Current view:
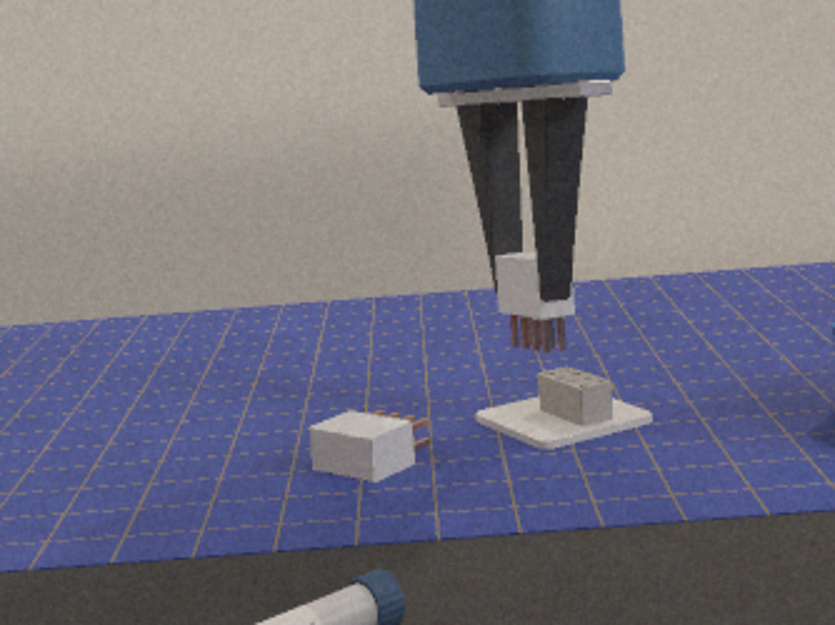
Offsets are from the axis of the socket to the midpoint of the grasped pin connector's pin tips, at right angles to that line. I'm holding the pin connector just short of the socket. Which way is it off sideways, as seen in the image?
Left.

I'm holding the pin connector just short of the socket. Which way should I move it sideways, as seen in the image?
Right.

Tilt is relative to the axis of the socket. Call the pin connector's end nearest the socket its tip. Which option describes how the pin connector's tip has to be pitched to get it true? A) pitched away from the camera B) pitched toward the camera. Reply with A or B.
A

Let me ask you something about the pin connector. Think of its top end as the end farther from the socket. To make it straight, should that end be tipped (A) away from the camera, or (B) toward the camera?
B
